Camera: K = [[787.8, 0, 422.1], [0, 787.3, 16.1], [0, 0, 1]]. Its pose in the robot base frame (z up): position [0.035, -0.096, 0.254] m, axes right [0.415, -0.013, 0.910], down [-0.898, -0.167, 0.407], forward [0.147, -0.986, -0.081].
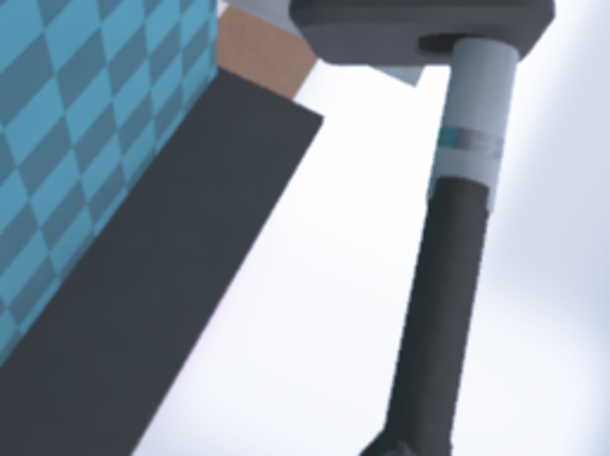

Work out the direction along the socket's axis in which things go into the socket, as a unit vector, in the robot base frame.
[0.91, -0.07, -0.41]
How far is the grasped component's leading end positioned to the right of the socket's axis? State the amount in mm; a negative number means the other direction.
5.8
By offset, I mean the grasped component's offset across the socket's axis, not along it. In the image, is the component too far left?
No
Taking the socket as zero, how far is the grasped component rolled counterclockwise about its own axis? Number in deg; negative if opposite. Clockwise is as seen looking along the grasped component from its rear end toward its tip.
1
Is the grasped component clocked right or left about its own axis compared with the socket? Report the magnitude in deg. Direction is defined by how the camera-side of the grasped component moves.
1° left
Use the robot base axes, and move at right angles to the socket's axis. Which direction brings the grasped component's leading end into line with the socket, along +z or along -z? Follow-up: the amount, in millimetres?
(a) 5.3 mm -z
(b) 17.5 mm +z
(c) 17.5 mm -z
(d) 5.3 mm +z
a
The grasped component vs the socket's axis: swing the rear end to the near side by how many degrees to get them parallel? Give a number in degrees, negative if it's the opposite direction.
-6
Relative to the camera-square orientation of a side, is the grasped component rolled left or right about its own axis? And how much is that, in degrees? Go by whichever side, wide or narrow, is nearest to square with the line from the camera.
1° right
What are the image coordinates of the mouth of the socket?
(450, 46)
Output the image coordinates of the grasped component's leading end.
(485, 56)
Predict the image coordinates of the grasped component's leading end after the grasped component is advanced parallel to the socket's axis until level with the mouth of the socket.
(485, 46)
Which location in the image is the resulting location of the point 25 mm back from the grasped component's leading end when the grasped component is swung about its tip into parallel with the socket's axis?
(488, 209)
